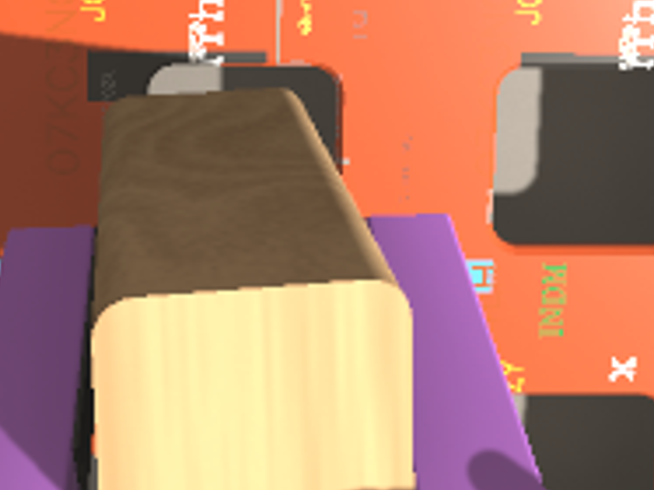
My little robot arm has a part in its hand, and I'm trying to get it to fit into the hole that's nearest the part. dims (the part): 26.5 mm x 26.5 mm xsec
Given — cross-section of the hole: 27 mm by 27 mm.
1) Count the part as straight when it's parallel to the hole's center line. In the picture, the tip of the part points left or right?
left
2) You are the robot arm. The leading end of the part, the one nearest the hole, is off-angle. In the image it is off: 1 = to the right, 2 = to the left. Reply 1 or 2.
2
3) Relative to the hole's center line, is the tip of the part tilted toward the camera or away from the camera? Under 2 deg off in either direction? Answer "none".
none
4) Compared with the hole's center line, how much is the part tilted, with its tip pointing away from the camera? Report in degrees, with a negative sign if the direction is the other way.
0
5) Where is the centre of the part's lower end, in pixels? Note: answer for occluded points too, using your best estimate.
[206, 188]
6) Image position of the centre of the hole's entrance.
[242, 158]
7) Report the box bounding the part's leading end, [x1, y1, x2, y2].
[101, 86, 307, 290]
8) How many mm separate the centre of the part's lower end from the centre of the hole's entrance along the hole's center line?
11.5 mm
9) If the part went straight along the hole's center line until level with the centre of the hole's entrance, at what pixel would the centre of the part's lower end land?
[207, 157]
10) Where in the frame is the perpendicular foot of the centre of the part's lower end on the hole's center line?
[244, 189]
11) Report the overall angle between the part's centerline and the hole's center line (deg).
5 deg
